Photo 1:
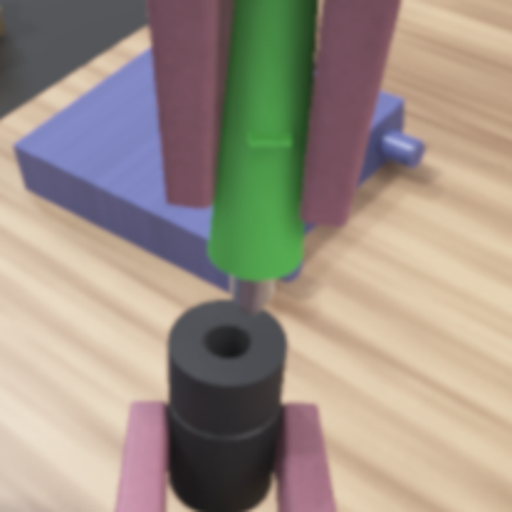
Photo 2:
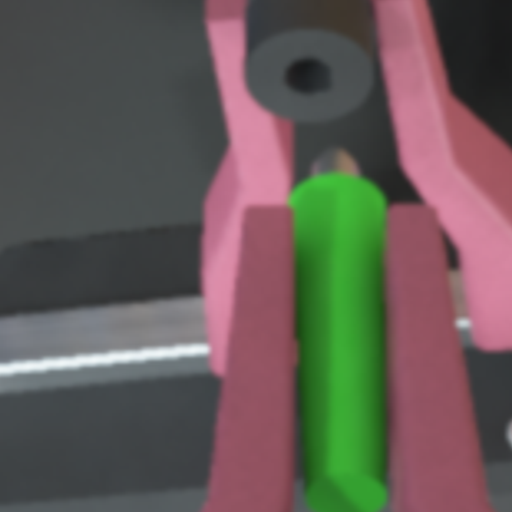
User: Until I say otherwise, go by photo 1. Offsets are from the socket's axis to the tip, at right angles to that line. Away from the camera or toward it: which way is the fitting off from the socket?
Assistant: toward
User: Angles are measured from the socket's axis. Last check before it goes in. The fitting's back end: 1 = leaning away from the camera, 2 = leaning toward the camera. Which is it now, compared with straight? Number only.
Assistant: 1
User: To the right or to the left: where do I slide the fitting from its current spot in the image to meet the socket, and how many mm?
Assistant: To the left, 2 mm
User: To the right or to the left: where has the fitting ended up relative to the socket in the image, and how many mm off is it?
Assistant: To the right, 2 mm
